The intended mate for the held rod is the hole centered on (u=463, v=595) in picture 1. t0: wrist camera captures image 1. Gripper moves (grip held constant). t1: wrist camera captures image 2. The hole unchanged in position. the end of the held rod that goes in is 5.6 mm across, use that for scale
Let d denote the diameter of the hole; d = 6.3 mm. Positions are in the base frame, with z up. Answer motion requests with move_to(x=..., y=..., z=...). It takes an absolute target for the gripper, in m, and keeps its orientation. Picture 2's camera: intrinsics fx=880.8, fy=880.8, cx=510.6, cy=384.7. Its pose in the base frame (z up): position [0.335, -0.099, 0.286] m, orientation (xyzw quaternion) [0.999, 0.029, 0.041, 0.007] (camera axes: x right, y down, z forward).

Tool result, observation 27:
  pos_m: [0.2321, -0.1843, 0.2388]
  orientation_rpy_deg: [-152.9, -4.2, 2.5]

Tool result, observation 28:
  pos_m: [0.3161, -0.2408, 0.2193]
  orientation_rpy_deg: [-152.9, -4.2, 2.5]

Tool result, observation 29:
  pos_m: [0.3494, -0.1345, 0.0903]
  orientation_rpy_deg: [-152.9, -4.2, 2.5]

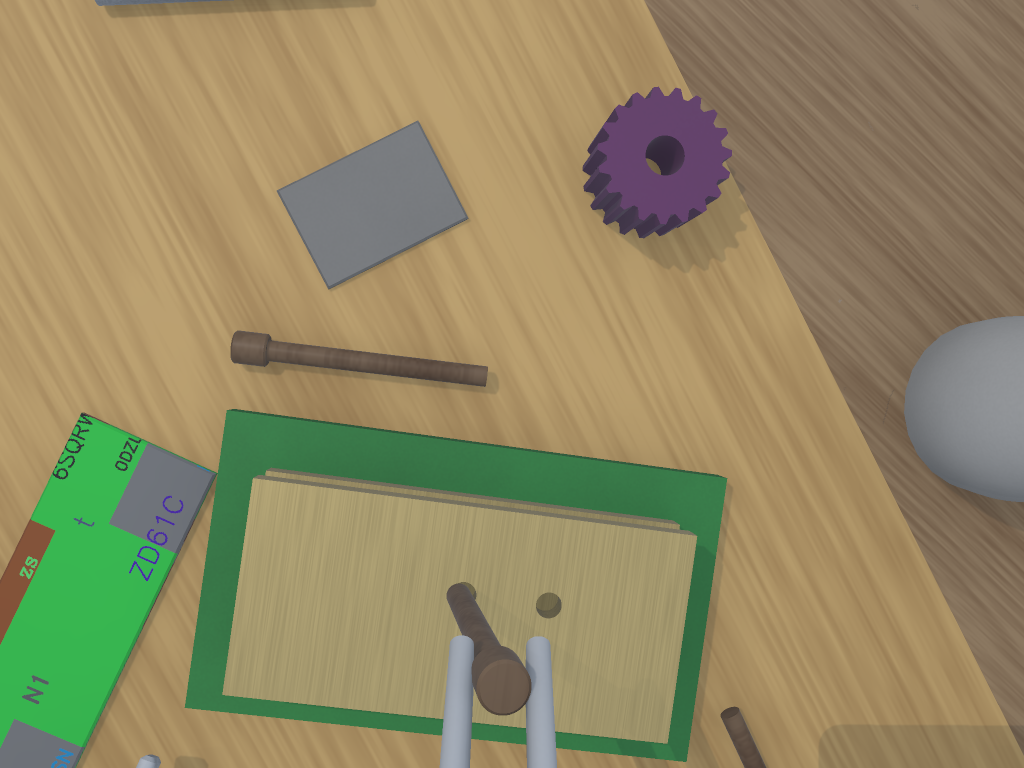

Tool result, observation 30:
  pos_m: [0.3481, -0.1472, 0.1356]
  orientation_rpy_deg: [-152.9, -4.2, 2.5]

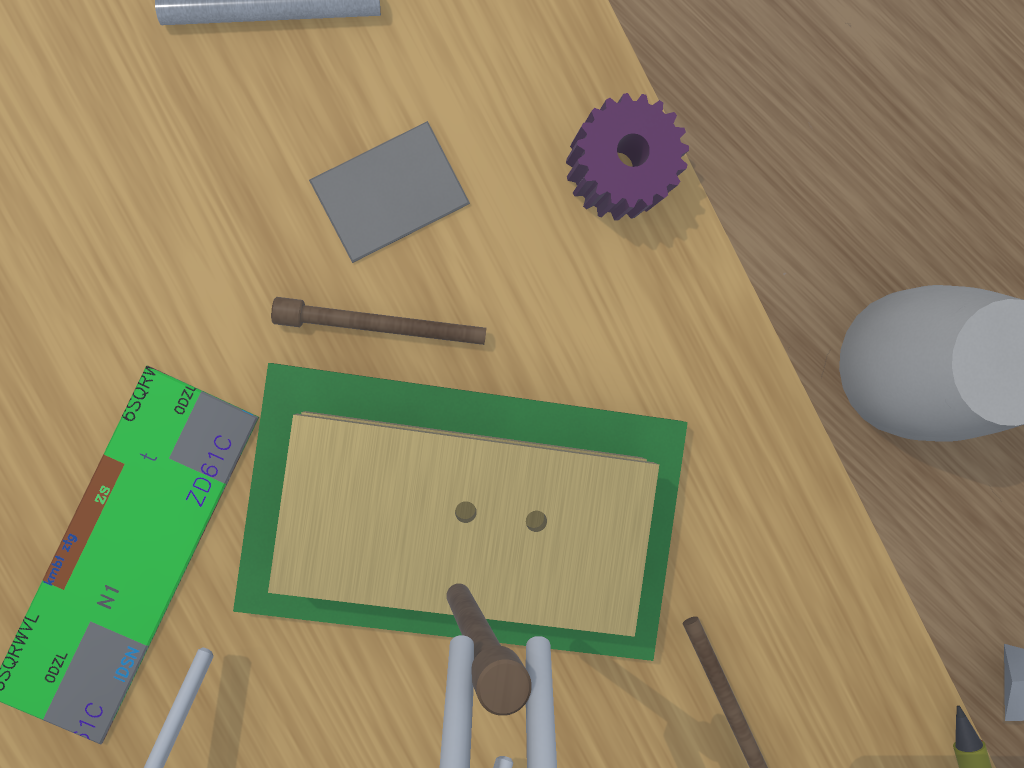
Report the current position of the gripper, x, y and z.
[0.3481, -0.1472, 0.1356]

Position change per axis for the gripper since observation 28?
[0.0320, 0.0936, -0.0837]
